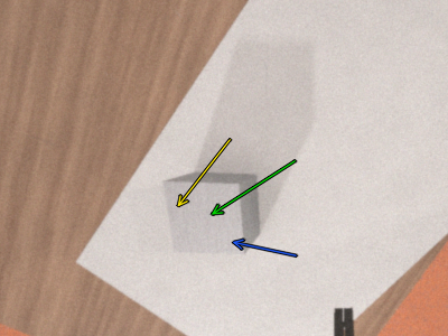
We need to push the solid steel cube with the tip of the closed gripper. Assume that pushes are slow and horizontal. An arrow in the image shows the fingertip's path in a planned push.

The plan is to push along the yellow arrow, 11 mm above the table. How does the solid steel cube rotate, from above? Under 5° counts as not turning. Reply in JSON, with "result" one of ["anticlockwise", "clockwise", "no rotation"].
{"result": "anticlockwise"}

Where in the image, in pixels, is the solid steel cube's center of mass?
(217, 210)

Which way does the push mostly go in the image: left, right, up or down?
down

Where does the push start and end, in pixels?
From (230, 139) to (178, 205)
